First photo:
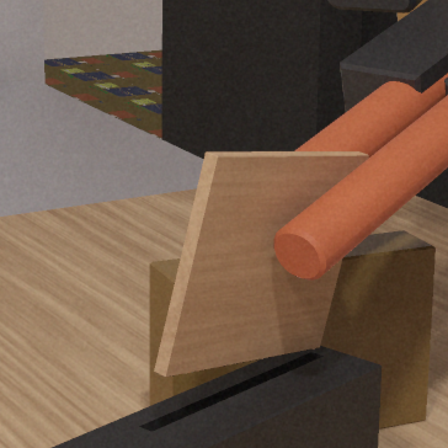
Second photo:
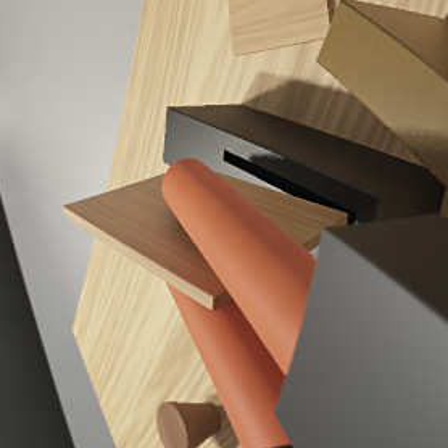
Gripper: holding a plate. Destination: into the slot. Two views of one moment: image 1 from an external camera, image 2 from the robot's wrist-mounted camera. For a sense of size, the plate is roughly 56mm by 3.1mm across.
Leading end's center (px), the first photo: (242, 359)
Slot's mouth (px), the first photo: (236, 389)
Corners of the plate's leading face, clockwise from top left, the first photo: (153, 372), (308, 343), (319, 348), (165, 377)
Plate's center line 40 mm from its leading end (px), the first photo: (286, 182)
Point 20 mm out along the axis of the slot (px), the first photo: (238, 302)
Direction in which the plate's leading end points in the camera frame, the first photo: [-0.23, 0.95, 0.20]
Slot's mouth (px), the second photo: (280, 183)
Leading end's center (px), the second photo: (260, 190)
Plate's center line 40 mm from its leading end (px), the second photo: (146, 240)
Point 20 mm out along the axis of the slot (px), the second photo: (224, 191)
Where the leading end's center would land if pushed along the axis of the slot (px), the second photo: (280, 187)
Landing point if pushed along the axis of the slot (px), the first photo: (241, 390)

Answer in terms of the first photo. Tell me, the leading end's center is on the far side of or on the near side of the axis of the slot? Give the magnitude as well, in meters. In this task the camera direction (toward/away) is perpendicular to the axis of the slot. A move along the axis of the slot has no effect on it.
Near side, 0.0008 m

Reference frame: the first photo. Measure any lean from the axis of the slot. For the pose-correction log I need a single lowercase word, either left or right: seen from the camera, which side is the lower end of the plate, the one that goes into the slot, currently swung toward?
left

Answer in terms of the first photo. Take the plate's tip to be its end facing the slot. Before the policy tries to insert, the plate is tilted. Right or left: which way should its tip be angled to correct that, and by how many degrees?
Right, 12 degrees

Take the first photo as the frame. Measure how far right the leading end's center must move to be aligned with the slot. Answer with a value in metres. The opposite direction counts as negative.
-0.0010

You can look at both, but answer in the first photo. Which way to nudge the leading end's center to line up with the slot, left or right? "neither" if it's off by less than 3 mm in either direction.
neither

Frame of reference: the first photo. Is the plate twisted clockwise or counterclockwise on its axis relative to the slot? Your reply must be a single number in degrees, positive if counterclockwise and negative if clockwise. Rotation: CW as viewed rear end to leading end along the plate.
3

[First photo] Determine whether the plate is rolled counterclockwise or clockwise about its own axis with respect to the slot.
Counterclockwise

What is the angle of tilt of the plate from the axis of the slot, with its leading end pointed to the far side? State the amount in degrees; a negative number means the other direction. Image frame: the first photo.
-4

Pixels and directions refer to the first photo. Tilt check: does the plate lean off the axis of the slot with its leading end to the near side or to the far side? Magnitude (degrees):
Near side, 4 degrees
